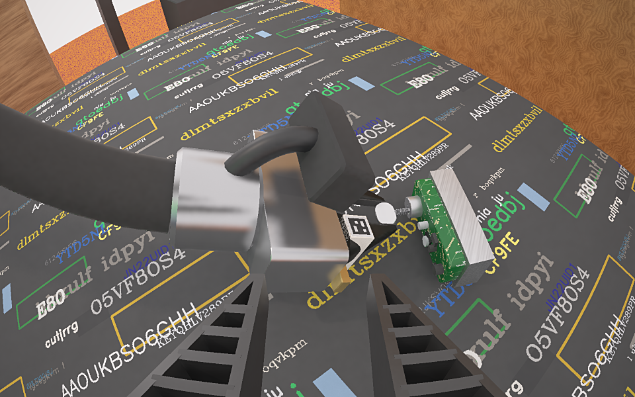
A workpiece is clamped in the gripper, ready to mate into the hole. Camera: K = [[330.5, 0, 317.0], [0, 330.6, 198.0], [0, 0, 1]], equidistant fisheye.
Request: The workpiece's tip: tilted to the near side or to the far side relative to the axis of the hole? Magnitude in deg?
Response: 0°
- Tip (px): (408, 210)
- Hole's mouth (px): (407, 207)
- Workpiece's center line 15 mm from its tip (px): (390, 213)
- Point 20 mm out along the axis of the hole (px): (383, 211)
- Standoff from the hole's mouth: 1.8 mm
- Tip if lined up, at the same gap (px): (405, 208)
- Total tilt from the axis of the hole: 0°
